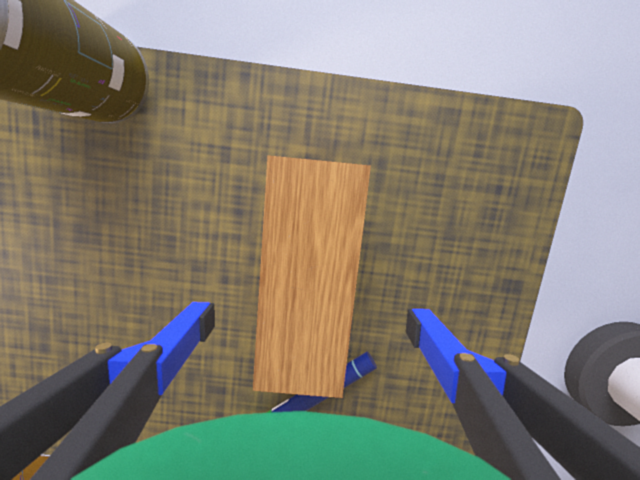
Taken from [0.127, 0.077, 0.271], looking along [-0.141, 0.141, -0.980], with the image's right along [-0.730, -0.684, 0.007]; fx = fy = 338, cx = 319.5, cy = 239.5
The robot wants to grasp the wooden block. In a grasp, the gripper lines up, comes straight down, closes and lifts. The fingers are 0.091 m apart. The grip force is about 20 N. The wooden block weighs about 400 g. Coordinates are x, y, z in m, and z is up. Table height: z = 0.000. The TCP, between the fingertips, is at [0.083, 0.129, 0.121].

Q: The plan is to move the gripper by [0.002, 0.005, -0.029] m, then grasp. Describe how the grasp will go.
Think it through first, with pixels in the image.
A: Open fingertips: [222, 296] and [384, 301]
Their height above the table: 0.092 m
Way in: clear.
Between the pads: nothing. They close 0.006 m short of it.
Answer: The fingers miss it, and close on air.

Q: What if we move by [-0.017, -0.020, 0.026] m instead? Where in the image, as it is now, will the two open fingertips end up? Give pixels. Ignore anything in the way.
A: [261, 334] and [488, 341]

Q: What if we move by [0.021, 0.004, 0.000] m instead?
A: [174, 292] and [368, 298]

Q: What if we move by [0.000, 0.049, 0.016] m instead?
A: [135, 403] and [337, 408]

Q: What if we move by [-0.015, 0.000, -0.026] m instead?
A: [249, 312] and [412, 317]
